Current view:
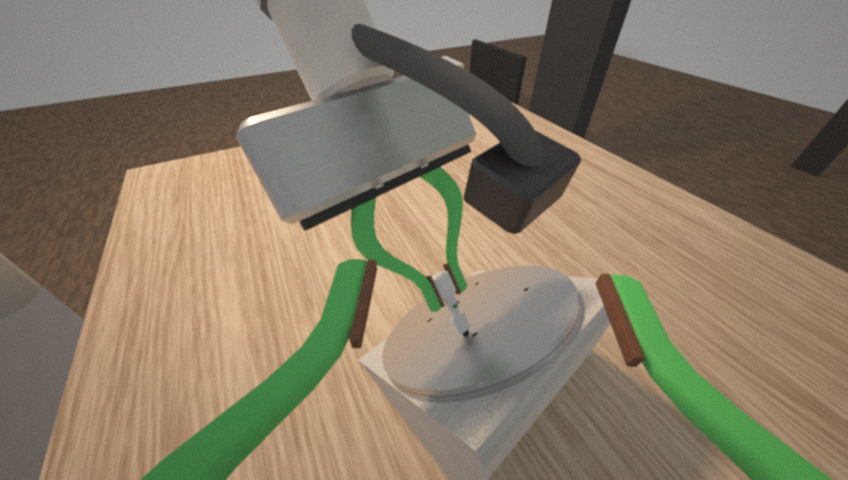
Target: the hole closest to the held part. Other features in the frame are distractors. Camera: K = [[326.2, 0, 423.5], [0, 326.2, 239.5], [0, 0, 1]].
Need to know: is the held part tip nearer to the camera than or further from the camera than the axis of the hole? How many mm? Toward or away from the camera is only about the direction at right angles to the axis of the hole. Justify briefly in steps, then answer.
Tip at (466, 336), hole at (474, 334)
Gap along the axis ≈ 0.2 mm
Pushed straight in, it lands at (466, 336)
Its miss has a component of 1.7 px further from the camera
Scale that way ≈ 0.77 px/mm
Offset = 1.7 / 0.77 = 2.2 mm
=> Further, 2.2 mm
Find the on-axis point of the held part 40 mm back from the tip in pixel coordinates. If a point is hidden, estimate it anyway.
(443, 286)
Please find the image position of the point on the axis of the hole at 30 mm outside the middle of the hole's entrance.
(457, 297)
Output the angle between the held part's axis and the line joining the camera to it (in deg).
60°
